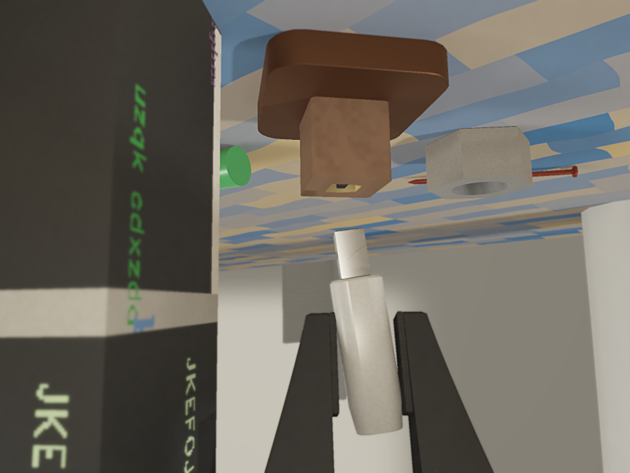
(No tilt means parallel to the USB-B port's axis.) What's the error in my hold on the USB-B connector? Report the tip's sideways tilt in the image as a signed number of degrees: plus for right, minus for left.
-7°

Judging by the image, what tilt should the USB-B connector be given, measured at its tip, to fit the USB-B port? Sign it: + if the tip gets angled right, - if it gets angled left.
7°

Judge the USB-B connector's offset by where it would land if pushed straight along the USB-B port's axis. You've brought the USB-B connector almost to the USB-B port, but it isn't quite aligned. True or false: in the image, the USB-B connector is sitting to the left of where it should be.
False

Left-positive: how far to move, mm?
0.9 mm

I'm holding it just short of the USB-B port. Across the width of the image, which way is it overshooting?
To the right.
